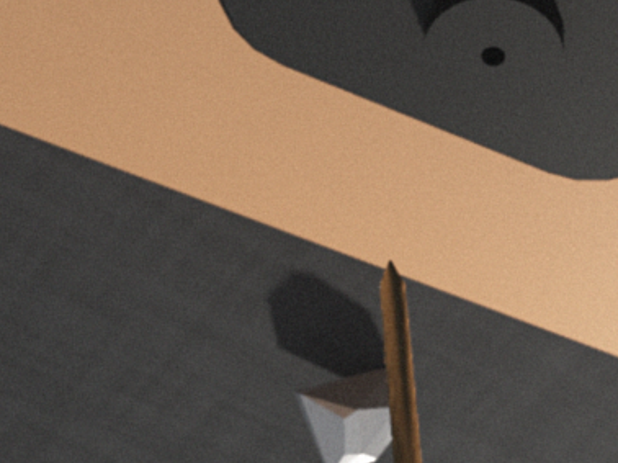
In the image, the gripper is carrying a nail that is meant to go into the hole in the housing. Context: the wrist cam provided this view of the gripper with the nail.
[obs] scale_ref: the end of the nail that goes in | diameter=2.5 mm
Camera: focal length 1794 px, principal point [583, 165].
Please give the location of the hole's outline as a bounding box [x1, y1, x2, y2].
[480, 46, 505, 66]

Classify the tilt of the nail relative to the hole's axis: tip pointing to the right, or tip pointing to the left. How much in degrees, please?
8° left

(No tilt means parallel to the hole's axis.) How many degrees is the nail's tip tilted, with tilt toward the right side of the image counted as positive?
-8°

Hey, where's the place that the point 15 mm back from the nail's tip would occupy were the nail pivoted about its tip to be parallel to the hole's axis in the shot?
[376, 370]

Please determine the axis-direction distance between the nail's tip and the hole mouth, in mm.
37.2

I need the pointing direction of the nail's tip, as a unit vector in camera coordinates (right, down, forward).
[-0.14, -0.62, 0.77]

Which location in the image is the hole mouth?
[493, 56]

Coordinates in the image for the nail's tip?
[390, 261]

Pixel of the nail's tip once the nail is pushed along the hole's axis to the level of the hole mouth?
[417, 45]

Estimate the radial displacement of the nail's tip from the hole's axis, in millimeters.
8.8
